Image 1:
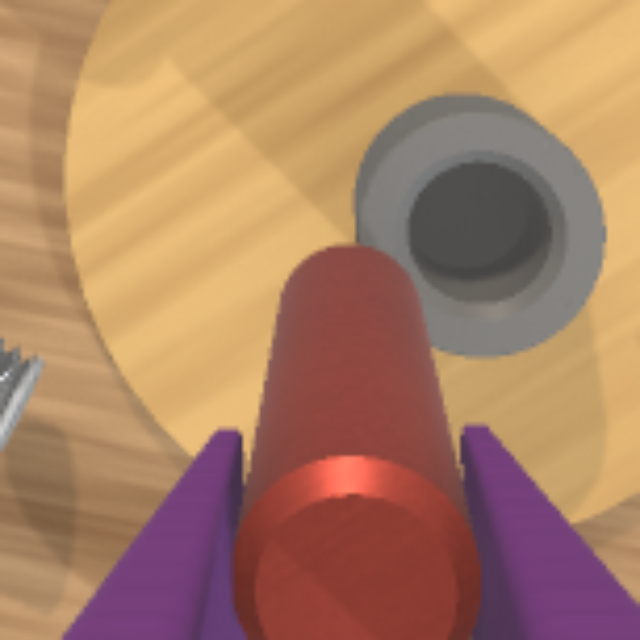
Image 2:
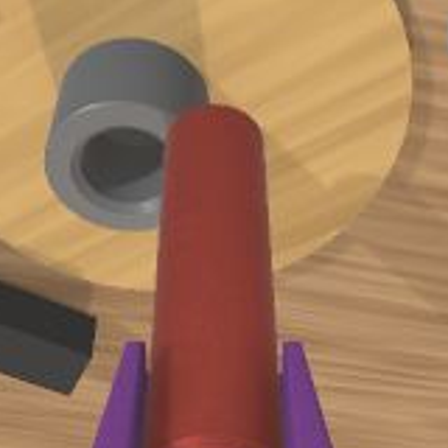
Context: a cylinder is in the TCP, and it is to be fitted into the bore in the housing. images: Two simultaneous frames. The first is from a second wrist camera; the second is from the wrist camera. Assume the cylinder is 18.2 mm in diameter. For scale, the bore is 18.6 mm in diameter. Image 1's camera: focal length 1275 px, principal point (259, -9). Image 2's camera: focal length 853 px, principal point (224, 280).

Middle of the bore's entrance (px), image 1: (480, 236)
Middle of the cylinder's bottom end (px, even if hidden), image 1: (349, 311)
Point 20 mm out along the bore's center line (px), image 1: (500, 274)
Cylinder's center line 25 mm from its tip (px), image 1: (351, 374)
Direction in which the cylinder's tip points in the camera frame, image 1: [0.07, -0.02, 1.00]
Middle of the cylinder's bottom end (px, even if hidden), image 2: (214, 139)
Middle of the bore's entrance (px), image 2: (126, 172)
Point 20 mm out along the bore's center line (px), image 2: (117, 242)
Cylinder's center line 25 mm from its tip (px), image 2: (214, 231)
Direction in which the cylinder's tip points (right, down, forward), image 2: [-0.01, -0.71, 0.70]
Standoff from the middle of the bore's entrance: 1.7 mm
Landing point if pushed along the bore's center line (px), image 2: (214, 134)
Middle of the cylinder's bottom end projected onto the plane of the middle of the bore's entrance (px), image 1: (349, 307)
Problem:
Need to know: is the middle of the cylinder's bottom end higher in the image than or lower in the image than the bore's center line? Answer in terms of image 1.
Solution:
Lower
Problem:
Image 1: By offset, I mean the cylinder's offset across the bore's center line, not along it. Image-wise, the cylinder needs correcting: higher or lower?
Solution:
Higher
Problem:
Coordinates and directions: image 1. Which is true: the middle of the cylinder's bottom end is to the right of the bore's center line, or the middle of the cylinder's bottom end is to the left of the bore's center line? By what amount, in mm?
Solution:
16.7 mm left
